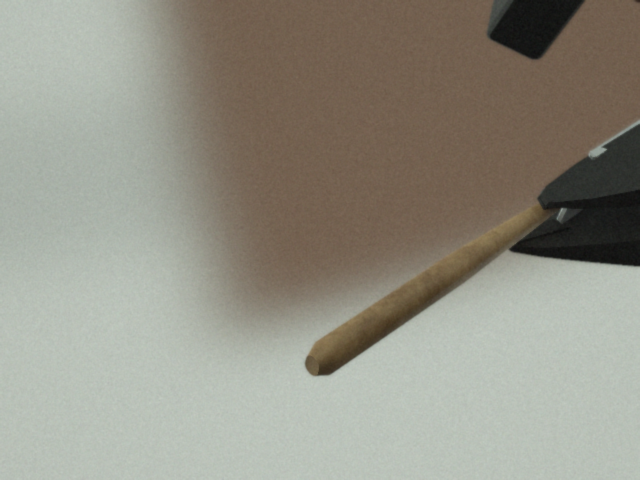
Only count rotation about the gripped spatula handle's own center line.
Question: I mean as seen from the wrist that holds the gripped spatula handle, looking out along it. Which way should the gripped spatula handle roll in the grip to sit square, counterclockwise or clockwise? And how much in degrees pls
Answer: Counterclockwise, 12 degrees

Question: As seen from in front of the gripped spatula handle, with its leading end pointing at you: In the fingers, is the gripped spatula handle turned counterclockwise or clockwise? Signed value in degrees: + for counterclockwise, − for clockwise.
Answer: 12
